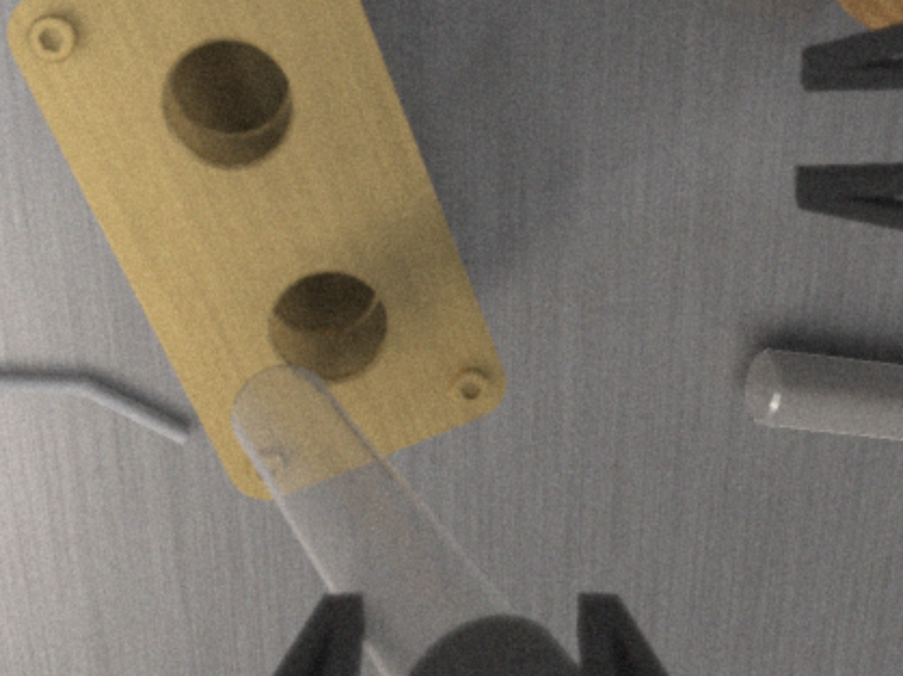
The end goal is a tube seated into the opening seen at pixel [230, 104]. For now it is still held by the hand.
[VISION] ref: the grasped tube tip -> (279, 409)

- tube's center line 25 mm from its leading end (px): (337, 489)
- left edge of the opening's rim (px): (165, 103)
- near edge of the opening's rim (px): (228, 40)
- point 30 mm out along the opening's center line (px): (226, 162)
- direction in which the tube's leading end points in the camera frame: [-0.39, -0.35, 0.85]
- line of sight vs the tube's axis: 27 deg

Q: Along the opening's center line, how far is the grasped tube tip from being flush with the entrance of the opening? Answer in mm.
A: Hard to tell from nearly end-on: roughly 0 to 16 mm. A side view would settle it.
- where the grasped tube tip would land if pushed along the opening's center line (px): (277, 370)
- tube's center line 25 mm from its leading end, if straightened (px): (284, 499)

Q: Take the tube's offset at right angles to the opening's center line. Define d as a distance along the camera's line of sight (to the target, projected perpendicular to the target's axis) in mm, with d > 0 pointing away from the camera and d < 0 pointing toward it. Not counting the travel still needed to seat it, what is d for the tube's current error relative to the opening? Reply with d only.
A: 37

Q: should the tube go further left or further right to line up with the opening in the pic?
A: further left

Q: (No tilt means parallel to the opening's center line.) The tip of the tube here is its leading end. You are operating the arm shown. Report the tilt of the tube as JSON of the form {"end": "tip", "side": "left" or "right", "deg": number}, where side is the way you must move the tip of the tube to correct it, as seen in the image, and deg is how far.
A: {"end": "tip", "side": "right", "deg": 14}

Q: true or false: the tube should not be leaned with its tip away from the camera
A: true
